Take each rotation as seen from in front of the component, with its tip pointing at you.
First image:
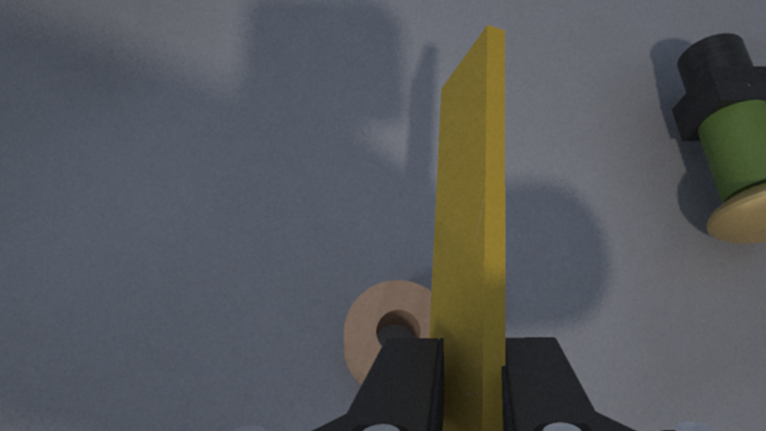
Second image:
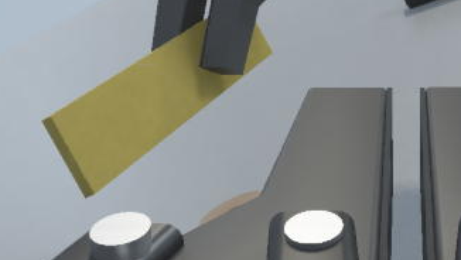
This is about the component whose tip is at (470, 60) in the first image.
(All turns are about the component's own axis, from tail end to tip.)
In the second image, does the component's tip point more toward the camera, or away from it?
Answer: Toward

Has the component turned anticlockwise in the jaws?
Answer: Yes

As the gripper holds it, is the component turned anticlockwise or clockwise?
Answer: Anticlockwise
